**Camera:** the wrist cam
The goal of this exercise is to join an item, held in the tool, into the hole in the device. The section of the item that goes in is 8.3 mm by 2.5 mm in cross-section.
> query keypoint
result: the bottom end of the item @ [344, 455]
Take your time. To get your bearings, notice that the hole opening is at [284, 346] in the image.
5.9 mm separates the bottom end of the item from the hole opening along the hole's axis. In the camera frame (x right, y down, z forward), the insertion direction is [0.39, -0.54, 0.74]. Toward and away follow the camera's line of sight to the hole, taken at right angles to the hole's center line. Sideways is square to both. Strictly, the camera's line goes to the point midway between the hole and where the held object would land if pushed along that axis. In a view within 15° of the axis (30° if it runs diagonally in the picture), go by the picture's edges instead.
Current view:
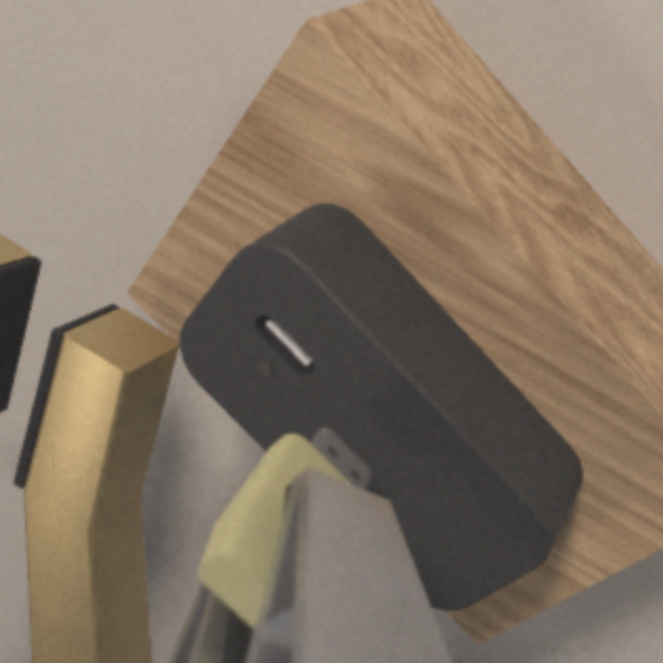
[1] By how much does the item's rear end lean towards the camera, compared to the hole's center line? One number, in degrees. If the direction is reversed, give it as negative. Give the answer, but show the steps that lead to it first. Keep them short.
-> Leading end at [344, 455]
20 mm back along its center line: [287, 556]
If it were straight, that would be at [251, 560]
The difference has a component of 24.9 px nearer to the camera
At about 6.7 px/mm, that's 24.9 / 6.7 = 3.7 mm
Its rear end leans asin(3.7 / 20) = 11° that way, so its leading end points further from the camera
So: 11
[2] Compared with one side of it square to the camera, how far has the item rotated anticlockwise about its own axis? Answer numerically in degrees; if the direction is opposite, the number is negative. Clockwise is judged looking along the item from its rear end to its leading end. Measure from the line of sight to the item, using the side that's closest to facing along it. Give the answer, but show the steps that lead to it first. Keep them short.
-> Across its leading end, its midline runs from [319, 429] to [369, 480]
Square to the camera, that would run from [313, 437] to [376, 472]
So it's rolled about 19° clockwise
So: -19
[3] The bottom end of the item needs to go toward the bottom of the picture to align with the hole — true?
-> no
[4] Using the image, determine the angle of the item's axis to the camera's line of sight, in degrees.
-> 34
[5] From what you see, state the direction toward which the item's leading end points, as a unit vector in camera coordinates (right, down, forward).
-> [0.20, -0.52, 0.83]
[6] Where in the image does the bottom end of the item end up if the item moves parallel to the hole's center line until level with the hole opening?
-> [367, 429]
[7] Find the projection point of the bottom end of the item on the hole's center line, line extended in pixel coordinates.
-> [257, 368]
